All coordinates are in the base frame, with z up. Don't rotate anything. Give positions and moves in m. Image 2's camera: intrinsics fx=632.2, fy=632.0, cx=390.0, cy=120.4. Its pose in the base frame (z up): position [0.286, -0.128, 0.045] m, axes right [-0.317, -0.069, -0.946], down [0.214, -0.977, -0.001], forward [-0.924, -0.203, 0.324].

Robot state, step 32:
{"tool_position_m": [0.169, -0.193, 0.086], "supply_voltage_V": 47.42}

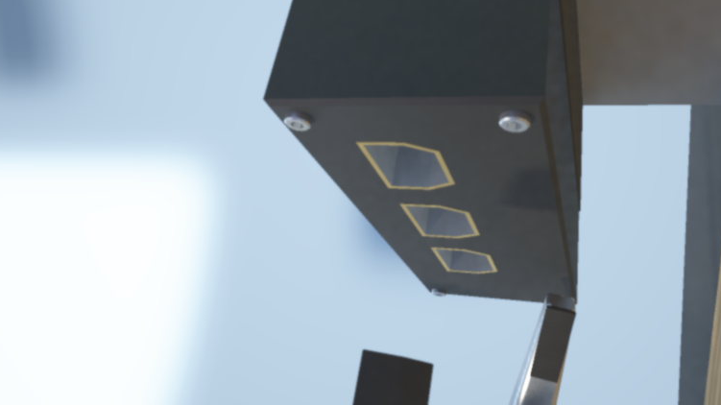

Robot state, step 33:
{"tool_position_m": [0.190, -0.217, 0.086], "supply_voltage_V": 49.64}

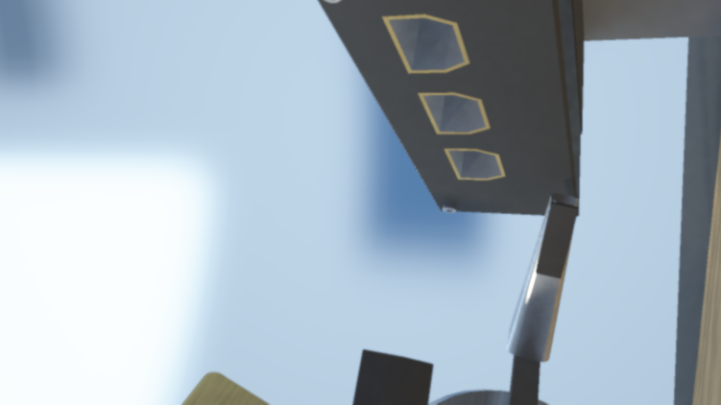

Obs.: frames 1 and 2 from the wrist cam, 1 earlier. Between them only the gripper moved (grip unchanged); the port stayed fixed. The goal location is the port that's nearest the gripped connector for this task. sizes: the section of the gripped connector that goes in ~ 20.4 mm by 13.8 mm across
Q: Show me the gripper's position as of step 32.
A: [0.169, -0.193, 0.086]
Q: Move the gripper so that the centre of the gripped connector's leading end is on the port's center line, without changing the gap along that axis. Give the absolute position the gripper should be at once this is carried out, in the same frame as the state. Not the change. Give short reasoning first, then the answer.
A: Now at [0.190, -0.217, 0.086]
Move by [0.008, 0.007, 0.000]
x: 0.190 + 0.008 = 0.198
y: -0.217 + 0.007 = -0.210
z: 0.086 + 0.000 = 0.086
Answer: [0.198, -0.210, 0.086]
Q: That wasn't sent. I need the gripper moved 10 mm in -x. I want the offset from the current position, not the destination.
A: [-0.010, 0.000, 0.000]
